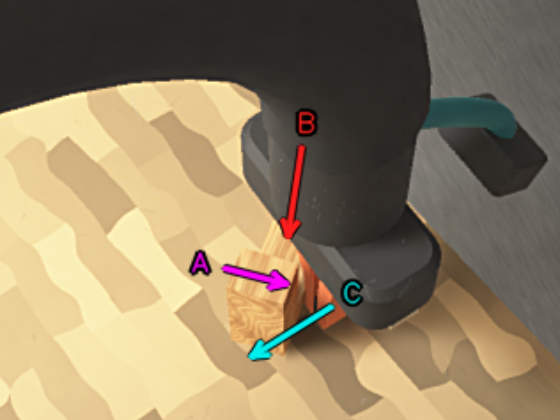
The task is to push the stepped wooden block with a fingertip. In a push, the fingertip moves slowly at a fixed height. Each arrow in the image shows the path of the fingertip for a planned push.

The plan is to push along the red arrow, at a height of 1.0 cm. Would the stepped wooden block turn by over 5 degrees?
No
